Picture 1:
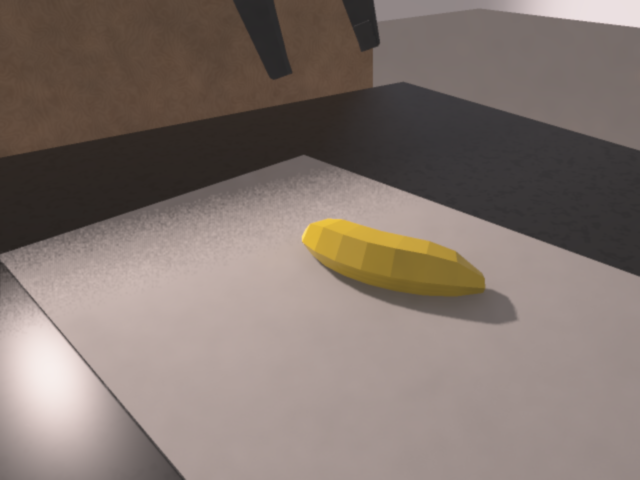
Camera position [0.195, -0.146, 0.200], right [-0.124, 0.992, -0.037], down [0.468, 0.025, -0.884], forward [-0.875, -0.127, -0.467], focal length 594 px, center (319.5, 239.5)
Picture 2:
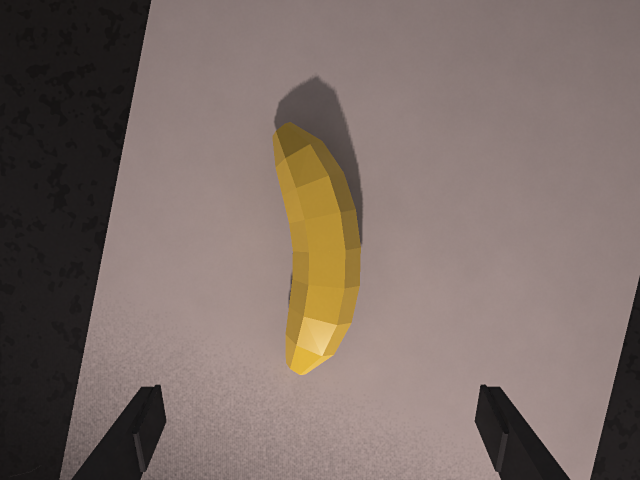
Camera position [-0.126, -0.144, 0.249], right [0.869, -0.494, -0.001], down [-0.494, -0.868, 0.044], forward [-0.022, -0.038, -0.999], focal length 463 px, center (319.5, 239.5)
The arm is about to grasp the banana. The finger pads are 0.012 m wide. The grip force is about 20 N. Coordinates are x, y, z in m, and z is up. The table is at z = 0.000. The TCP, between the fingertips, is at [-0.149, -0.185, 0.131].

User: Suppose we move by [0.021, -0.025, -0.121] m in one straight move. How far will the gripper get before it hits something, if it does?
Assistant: About 0.113 m
